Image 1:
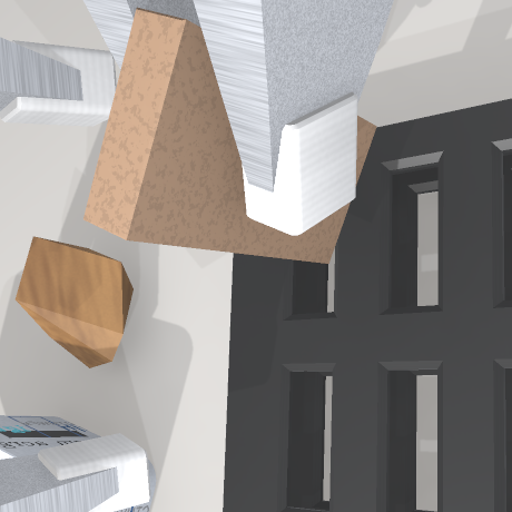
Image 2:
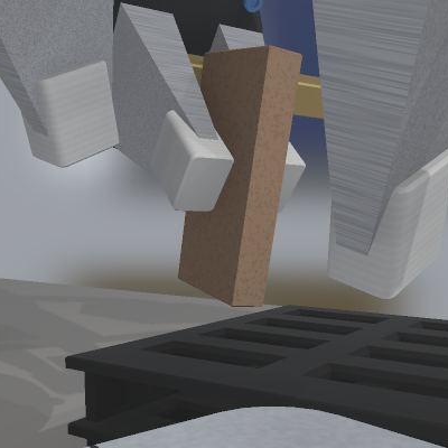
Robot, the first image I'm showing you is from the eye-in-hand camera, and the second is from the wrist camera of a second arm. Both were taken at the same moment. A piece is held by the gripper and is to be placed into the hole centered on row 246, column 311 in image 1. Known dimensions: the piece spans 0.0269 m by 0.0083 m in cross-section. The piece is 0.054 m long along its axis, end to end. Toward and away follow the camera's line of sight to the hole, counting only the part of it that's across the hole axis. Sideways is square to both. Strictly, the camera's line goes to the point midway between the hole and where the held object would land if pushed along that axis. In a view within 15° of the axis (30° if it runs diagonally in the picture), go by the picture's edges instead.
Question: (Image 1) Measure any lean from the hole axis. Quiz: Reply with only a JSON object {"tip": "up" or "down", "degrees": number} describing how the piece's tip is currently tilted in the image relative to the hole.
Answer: {"tip": "up", "degrees": 7.9}

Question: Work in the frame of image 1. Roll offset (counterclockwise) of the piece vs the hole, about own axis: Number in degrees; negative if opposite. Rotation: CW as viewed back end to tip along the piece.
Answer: -25.3

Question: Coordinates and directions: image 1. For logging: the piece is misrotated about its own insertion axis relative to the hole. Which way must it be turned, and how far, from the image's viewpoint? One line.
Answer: counterclockwise 25.3 degrees

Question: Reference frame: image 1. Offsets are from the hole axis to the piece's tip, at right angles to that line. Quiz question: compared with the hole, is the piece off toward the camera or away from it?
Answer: Toward it

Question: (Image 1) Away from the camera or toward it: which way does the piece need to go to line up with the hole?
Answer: away
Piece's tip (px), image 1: (334, 190)
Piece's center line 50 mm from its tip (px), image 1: (152, 132)
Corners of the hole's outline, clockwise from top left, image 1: (292, 185), (333, 178), (330, 310), (288, 313)
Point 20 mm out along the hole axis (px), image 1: (259, 221)
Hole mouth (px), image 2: (212, 353)
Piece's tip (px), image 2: (217, 292)
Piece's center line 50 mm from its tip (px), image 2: (247, 72)
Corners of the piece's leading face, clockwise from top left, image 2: (177, 278), (205, 279), (262, 306), (231, 307)
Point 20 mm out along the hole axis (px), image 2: (212, 263)
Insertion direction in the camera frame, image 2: [-0.02, 0.98, 0.19]
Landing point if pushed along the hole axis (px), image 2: (217, 341)
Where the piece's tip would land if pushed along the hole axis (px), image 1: (362, 208)
